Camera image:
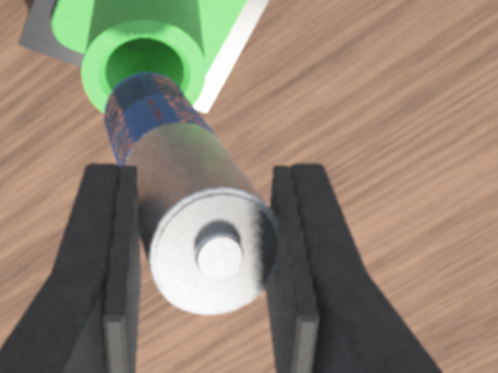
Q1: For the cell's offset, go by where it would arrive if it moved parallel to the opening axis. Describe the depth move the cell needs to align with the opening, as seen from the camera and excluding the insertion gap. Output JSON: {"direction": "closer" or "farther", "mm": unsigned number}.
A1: {"direction": "farther", "mm": 2}
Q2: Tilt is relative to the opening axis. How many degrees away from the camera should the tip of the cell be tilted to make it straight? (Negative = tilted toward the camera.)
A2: -18°
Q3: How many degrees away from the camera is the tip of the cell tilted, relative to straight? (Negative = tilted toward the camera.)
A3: 18°
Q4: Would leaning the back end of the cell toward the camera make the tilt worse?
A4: Yes
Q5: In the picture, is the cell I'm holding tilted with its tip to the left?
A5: Yes
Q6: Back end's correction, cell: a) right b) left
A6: b
